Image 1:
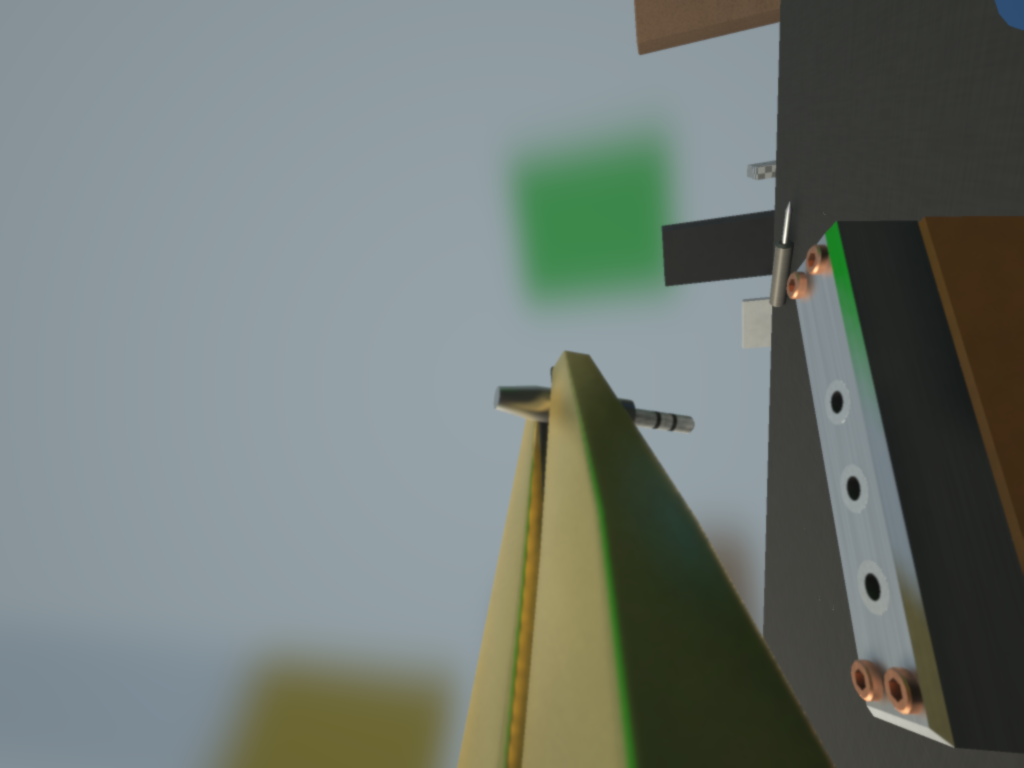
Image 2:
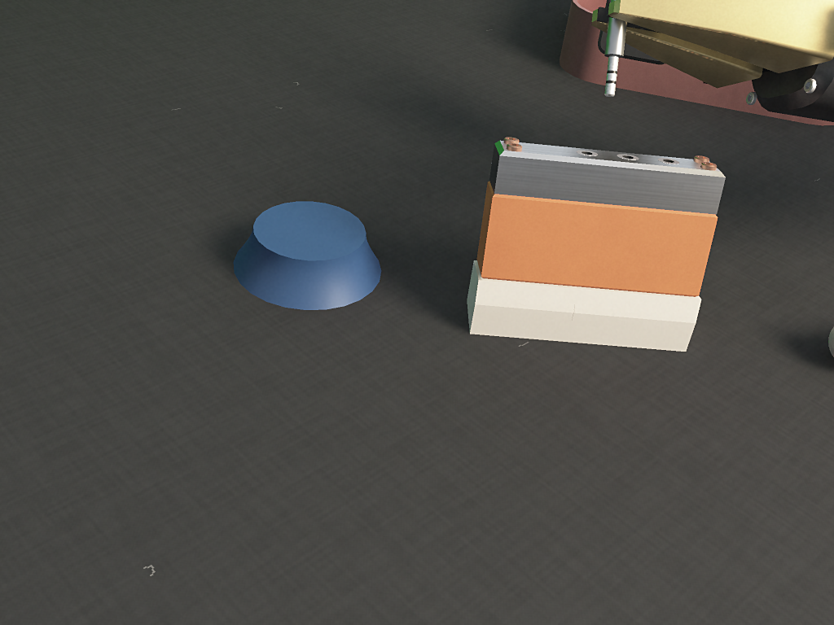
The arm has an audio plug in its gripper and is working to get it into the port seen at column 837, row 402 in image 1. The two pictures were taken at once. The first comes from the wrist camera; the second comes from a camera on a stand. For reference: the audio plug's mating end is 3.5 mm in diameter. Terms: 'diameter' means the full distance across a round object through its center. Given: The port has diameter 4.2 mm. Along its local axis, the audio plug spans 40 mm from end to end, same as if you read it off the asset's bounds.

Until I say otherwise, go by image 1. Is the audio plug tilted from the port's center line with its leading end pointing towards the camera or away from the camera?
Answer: away
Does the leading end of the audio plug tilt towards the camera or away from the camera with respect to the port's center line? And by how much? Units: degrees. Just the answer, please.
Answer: 19.8 degrees away
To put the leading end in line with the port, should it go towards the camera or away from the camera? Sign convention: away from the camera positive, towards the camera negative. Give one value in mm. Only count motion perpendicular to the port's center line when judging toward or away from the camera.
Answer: -9
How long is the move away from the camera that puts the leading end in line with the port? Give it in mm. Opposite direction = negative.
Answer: -9
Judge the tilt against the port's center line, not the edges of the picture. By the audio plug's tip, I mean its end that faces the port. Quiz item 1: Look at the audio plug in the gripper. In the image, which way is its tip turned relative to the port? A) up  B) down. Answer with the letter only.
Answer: B
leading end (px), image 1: (690, 425)
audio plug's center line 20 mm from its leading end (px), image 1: (599, 412)
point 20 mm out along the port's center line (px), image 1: (721, 399)
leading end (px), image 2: (609, 96)
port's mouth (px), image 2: (587, 153)
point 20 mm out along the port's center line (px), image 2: (596, 99)
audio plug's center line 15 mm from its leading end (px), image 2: (614, 53)
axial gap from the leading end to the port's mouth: 23 mm
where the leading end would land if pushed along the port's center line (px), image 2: (597, 160)
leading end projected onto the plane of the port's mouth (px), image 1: (812, 428)
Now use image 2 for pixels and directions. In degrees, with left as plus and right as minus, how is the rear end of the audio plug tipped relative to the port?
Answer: +4.1°
